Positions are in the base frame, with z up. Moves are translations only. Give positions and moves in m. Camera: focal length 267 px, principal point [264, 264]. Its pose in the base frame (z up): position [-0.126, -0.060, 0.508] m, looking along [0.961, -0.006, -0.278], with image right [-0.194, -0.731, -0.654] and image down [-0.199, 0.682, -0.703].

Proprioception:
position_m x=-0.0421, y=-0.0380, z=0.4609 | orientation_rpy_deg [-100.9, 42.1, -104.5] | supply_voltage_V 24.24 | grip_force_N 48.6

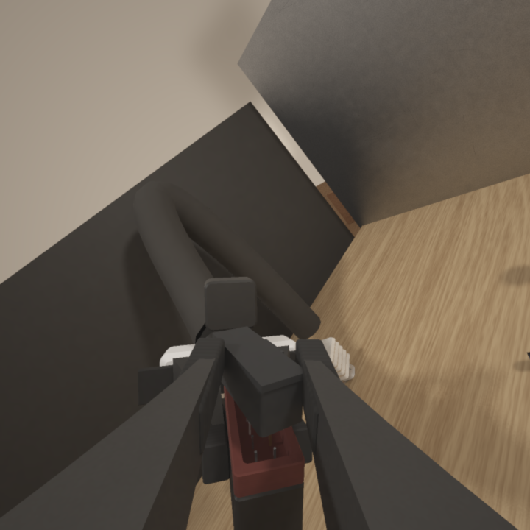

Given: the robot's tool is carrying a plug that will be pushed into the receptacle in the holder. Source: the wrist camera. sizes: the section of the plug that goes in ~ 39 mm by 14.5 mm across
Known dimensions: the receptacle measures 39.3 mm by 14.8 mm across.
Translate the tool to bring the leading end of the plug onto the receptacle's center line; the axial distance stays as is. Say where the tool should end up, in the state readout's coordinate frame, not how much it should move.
x=-0.0399, y=-0.0392, z=0.4598

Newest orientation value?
[-100.9, 42.1, -104.5]
